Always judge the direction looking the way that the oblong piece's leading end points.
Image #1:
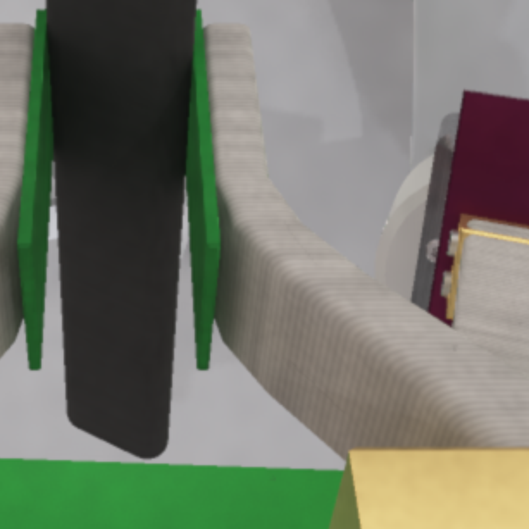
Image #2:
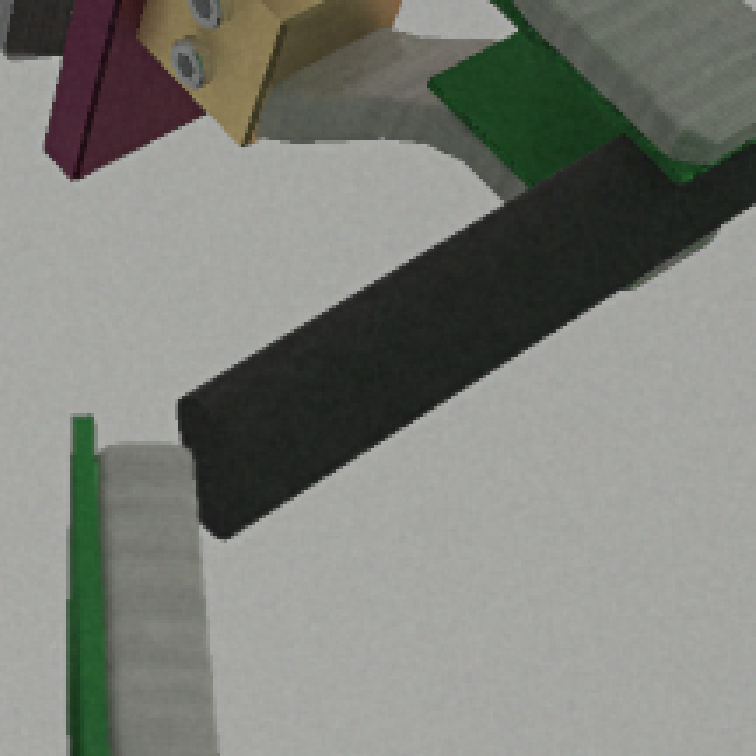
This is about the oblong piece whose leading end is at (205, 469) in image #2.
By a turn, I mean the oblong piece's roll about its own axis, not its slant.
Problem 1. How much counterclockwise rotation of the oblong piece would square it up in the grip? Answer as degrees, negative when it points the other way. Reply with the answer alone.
28
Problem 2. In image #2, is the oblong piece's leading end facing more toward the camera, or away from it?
toward
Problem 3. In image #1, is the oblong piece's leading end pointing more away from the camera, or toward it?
away
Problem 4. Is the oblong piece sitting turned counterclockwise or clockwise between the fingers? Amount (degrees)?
28° clockwise
